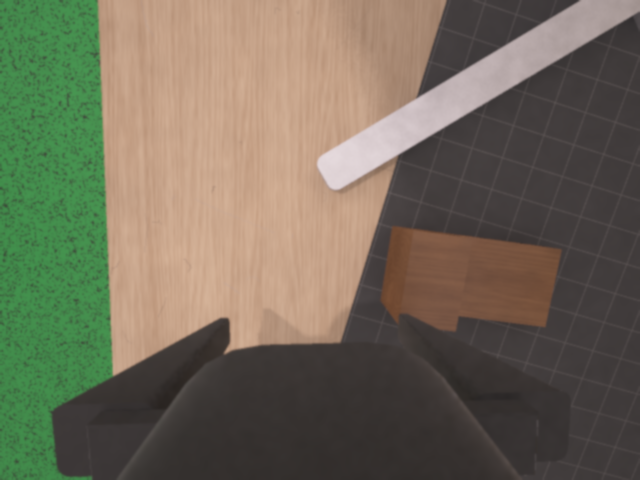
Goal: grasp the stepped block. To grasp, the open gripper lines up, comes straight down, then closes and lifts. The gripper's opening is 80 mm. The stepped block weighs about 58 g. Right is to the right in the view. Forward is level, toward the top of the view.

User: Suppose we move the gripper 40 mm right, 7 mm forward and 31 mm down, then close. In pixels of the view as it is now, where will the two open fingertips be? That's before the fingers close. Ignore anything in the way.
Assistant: [314, 297] and [452, 294]

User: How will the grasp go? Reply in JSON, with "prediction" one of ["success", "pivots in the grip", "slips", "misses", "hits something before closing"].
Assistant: {"prediction": "success"}
